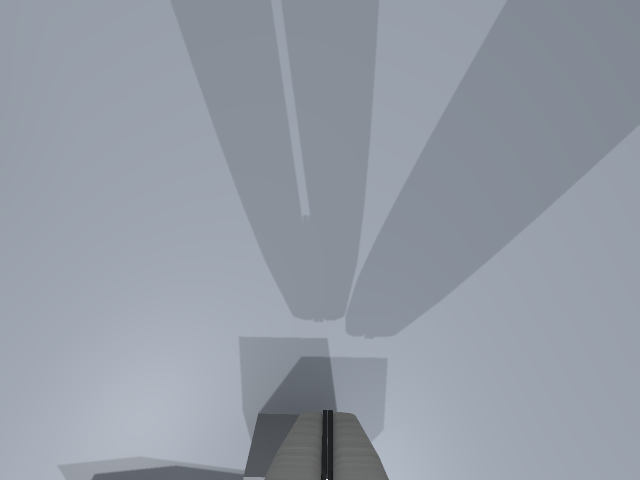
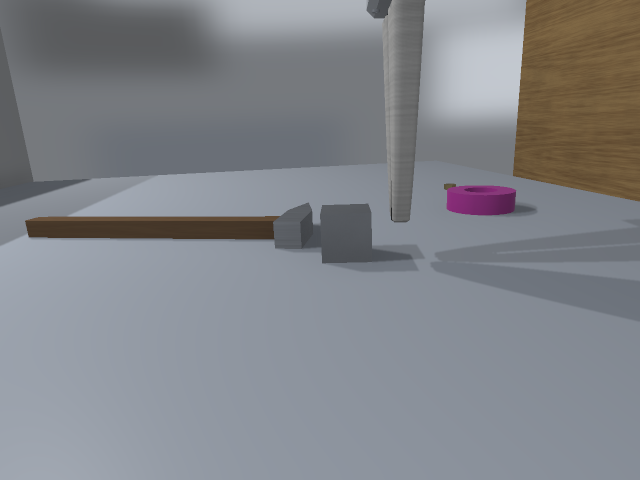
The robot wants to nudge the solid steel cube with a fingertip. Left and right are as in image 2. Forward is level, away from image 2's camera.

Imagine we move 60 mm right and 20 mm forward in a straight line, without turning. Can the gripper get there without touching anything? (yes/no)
yes
